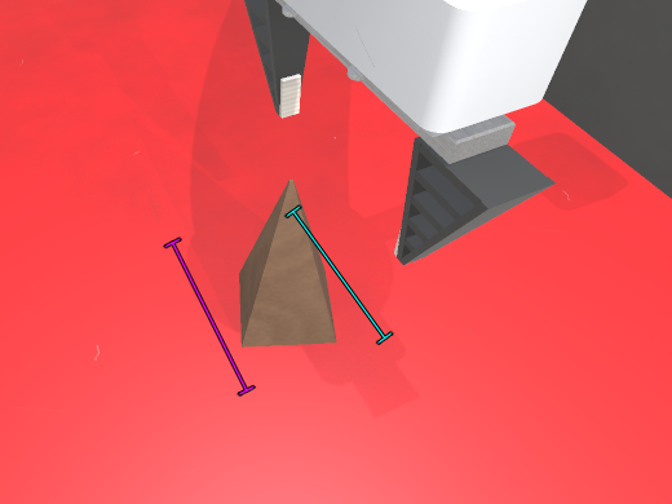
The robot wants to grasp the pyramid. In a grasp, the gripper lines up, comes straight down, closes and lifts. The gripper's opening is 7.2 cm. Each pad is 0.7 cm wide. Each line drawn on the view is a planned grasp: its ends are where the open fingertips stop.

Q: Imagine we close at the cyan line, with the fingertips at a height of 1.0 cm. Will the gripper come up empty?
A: Yes
